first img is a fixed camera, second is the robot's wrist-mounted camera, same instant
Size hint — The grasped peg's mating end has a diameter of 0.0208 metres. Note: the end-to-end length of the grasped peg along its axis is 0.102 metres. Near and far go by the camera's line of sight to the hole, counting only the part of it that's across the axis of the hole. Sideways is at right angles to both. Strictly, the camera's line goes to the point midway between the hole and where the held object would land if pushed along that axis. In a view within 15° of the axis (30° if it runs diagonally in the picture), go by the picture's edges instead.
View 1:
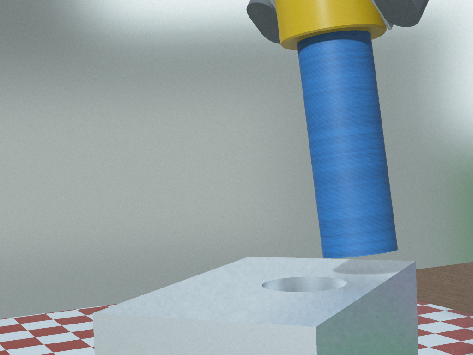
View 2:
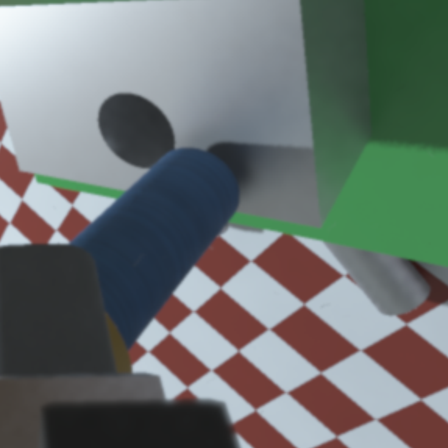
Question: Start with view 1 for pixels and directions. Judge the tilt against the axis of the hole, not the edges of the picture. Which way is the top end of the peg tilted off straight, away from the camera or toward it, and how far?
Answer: Away from the camera, 5 degrees
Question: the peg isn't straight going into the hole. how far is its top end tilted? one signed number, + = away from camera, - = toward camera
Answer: +5°
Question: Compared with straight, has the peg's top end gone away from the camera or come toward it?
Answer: Away
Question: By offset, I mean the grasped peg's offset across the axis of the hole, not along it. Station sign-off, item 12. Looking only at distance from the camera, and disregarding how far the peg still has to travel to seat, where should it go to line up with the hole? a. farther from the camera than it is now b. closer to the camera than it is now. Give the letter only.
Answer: b
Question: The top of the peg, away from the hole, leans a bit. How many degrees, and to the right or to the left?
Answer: 5° to the left
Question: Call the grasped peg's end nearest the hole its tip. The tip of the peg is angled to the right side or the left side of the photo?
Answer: It is angled to the right side.
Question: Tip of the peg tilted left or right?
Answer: Right
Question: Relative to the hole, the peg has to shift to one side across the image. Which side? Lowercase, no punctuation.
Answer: left
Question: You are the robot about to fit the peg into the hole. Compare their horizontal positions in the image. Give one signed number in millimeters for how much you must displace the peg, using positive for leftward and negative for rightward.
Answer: +15.4 mm
